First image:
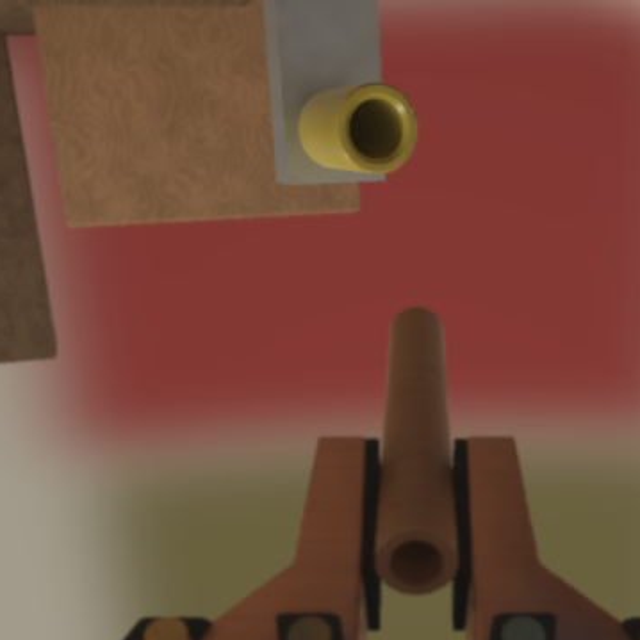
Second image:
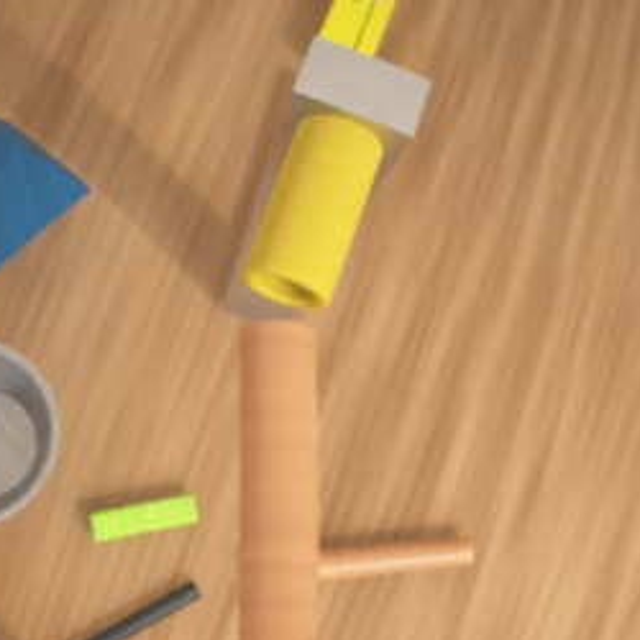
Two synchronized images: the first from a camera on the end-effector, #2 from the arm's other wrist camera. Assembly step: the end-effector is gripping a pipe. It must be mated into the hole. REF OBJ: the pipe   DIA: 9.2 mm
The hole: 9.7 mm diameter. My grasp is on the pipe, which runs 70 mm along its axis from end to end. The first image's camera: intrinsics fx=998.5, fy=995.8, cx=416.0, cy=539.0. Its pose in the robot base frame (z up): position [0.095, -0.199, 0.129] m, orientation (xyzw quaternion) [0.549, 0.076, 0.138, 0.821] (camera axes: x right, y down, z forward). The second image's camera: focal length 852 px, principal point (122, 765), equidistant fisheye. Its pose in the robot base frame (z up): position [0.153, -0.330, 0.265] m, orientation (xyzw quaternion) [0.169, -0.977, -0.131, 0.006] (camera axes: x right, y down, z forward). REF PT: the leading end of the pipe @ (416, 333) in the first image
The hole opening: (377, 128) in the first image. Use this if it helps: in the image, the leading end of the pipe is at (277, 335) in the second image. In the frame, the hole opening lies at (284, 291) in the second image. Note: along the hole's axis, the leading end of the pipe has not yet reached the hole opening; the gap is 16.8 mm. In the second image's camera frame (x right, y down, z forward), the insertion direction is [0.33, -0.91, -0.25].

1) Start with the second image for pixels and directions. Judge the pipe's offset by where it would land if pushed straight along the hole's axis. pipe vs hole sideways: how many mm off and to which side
1.1 mm, right
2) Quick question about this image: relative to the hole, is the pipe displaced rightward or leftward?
It's displaced rightward.
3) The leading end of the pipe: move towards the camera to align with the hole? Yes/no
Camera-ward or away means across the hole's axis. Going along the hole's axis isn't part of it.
No
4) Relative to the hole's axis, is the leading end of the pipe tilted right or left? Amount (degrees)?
19° left
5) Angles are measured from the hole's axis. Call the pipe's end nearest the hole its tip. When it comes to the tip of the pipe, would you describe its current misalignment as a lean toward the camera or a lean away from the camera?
Away
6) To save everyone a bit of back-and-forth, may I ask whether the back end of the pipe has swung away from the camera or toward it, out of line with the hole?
Toward
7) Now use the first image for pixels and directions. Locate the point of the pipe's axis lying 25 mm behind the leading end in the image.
(416, 394)
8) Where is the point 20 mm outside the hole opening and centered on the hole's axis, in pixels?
(413, 128)
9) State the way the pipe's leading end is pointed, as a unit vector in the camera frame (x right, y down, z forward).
[0.00, -0.54, 0.84]
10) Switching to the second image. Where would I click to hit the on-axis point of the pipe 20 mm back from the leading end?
(278, 491)
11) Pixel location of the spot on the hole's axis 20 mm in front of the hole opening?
(244, 401)
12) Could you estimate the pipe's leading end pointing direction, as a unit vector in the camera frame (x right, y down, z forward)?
[0.02, -1.00, -0.09]
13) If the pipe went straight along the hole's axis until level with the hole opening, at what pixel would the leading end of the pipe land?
(319, 220)
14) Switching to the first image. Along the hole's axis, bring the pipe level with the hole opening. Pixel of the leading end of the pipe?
(388, 316)
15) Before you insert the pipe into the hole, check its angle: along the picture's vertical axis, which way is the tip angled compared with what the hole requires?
Up
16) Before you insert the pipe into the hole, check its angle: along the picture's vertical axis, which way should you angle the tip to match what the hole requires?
Down
